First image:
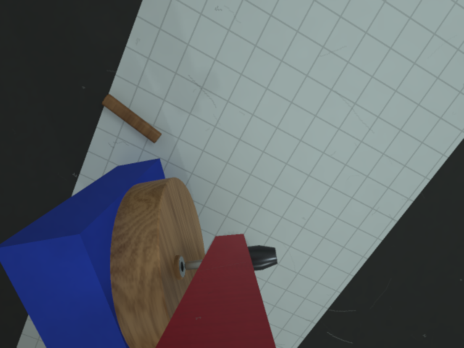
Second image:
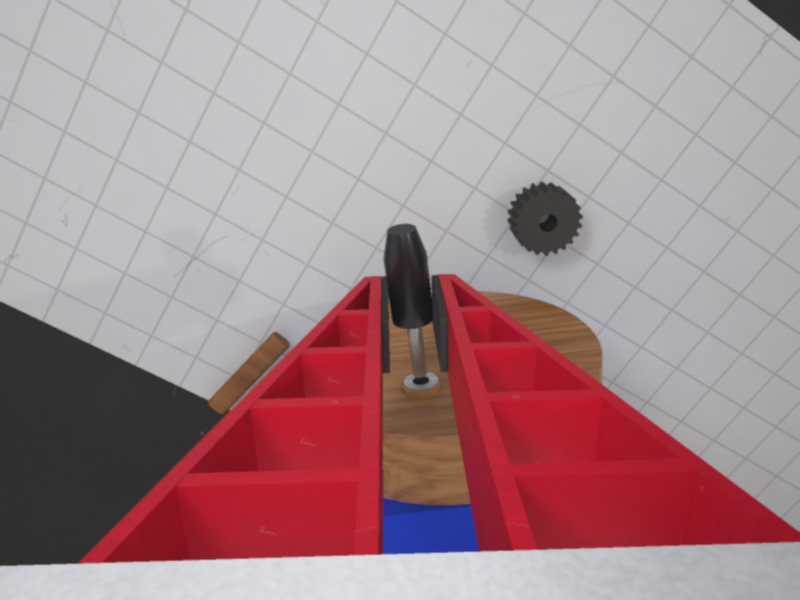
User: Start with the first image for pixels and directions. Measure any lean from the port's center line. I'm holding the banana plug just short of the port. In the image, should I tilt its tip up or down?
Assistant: Down
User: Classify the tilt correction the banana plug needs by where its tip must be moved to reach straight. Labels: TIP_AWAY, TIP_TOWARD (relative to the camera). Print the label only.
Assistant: TIP_TOWARD
